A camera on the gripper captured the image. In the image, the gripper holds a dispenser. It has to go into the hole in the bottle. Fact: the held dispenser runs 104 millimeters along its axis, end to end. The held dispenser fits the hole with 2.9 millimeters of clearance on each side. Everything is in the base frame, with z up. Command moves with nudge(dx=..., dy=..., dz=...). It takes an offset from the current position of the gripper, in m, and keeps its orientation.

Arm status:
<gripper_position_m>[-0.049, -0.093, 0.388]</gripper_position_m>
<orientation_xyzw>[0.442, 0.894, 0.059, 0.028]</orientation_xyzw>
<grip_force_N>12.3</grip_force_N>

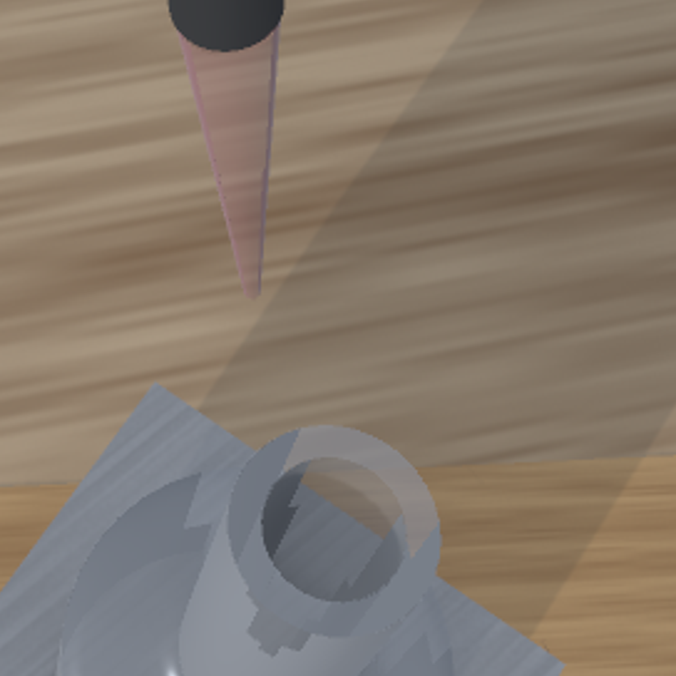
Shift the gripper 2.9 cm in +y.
nudge(dx=0.000, dy=0.029, dz=0.000)
